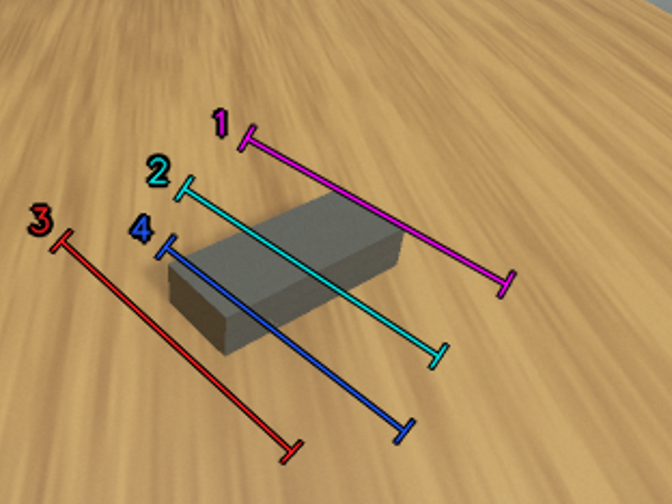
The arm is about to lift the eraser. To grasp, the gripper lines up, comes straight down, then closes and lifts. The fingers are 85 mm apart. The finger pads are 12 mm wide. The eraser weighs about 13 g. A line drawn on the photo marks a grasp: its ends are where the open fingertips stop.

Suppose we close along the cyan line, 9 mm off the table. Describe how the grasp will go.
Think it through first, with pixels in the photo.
Open fingertips: (184, 188) and (438, 356)
Way in: clear.
The fingers overlap it by 4 mm from their tips.
Width at the pads: 23 mm
Once gripped, the pads press on it head-on.
Weight: about 13 g
Center of mass: (287, 264), 0 mm horizontally from the middle of where it's gripped
The pads can hold that.
Answer: It's held firmly, and lifts cleanly.
